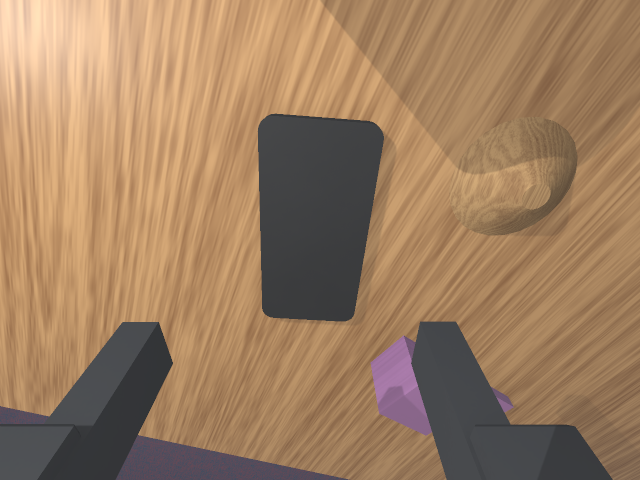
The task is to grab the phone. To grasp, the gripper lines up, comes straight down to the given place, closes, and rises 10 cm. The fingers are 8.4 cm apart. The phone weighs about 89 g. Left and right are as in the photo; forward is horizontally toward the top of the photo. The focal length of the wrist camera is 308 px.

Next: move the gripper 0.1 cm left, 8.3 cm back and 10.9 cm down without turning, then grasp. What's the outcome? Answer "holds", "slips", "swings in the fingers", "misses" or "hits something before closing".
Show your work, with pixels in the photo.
Open fingertips: (252, 308) and (360, 308)
Their height above the table: 1.8 cm
Way in: clear.
Between the pads: nothing. They close 0.8 cm short of it.
Answer: misses
